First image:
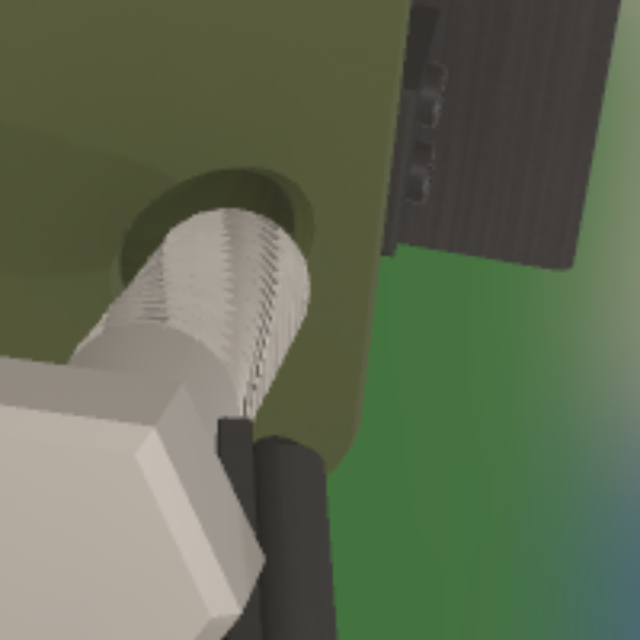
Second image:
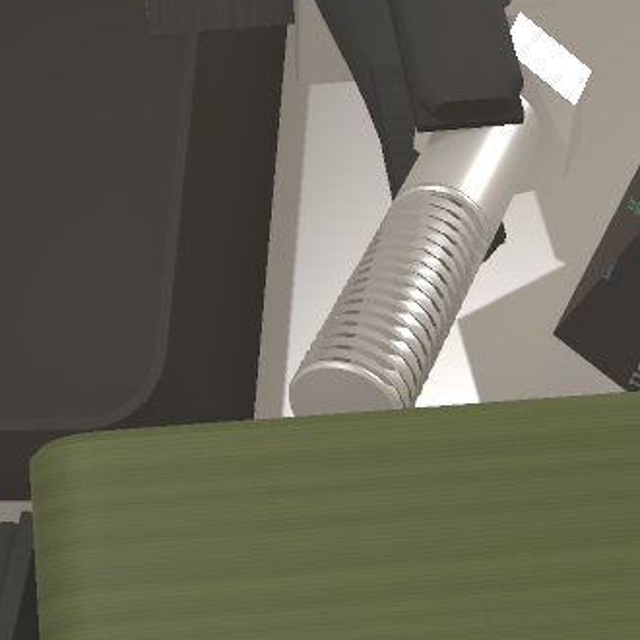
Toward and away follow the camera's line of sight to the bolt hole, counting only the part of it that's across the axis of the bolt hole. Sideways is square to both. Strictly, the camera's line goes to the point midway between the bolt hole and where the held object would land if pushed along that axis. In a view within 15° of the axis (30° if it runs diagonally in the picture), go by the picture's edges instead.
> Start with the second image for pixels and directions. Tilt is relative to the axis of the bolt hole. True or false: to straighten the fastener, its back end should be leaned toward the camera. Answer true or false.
true
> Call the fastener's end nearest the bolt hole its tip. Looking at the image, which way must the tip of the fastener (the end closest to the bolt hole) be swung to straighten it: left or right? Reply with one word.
right
